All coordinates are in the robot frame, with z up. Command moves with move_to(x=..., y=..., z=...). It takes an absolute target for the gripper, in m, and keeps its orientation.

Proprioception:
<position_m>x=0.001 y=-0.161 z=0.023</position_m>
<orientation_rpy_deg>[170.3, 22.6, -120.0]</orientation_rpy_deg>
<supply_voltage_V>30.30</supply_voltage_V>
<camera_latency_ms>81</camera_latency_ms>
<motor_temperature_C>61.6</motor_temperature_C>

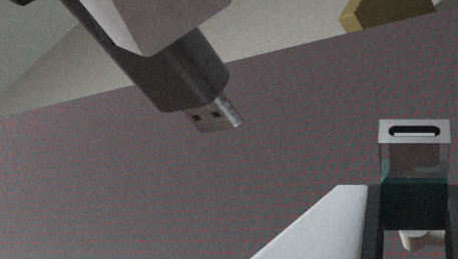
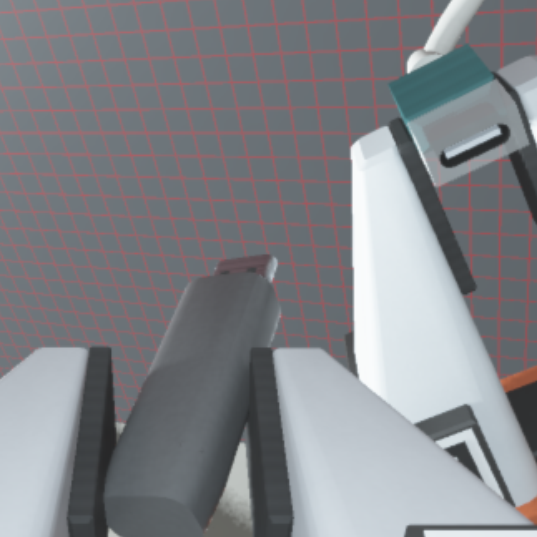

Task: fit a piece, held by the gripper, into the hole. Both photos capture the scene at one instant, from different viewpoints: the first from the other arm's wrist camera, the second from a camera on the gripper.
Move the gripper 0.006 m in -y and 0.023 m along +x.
move_to(x=0.024, y=-0.167, z=0.023)
